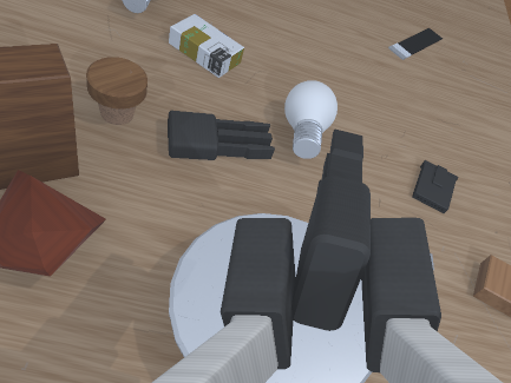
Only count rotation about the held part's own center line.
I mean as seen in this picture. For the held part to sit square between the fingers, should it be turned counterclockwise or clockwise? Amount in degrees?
counterclockwise, 14°
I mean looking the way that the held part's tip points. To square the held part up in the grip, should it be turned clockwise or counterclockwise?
counterclockwise
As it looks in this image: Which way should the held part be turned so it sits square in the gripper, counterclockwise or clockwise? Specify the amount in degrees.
counterclockwise, 14°
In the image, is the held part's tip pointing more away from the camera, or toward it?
away
